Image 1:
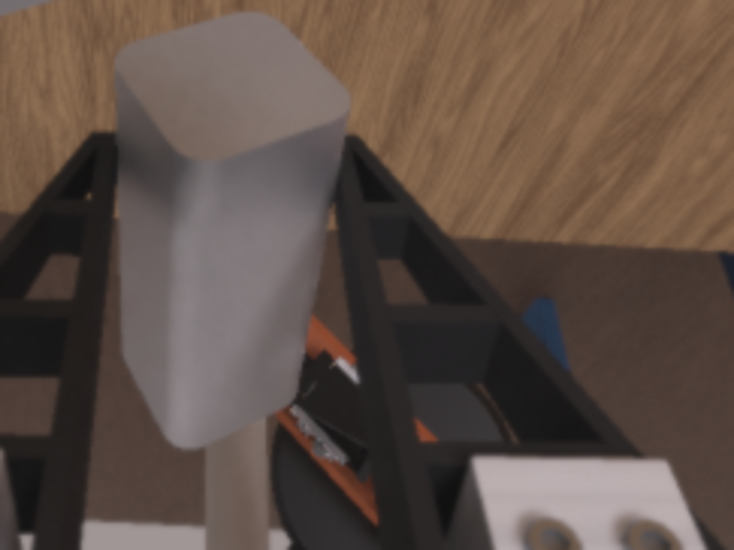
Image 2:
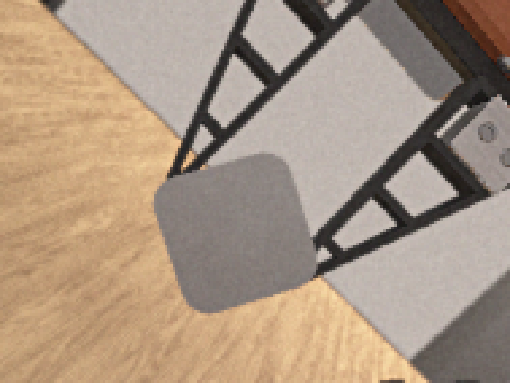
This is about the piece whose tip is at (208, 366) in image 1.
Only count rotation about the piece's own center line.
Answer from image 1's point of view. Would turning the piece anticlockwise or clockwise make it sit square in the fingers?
clockwise
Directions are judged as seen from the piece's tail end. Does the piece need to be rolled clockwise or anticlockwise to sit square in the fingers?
clockwise
